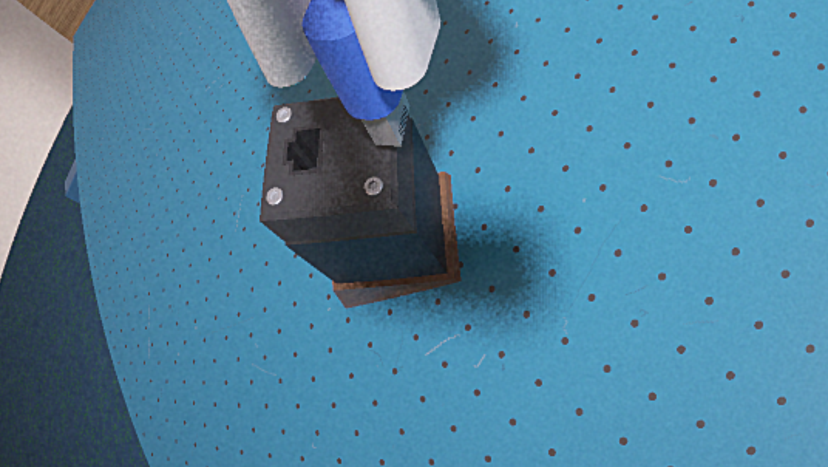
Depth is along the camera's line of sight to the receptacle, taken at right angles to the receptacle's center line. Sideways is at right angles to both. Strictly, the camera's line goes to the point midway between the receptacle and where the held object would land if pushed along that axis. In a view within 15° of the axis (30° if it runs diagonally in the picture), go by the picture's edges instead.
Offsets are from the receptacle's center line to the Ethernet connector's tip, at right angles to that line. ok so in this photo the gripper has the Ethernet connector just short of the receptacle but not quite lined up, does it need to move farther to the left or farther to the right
farther to the left

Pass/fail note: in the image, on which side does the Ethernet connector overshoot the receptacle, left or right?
Right

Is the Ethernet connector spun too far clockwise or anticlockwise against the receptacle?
clockwise

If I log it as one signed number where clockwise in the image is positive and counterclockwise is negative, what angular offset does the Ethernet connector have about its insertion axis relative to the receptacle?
12°
